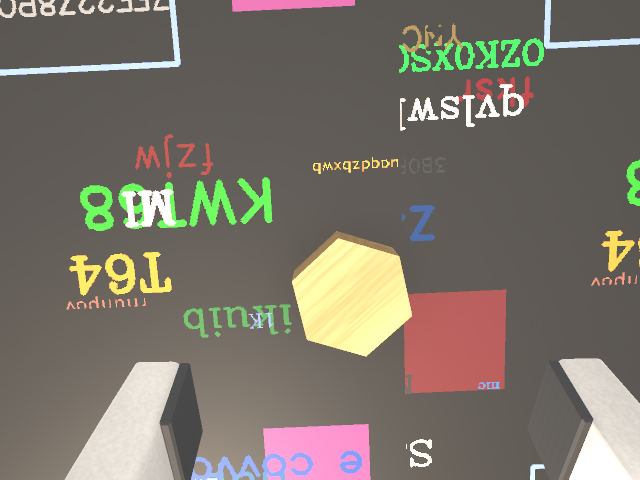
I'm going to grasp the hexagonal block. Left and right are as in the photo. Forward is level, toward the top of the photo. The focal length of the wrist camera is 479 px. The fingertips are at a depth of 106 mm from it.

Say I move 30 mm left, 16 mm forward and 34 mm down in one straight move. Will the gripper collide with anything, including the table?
Yes.
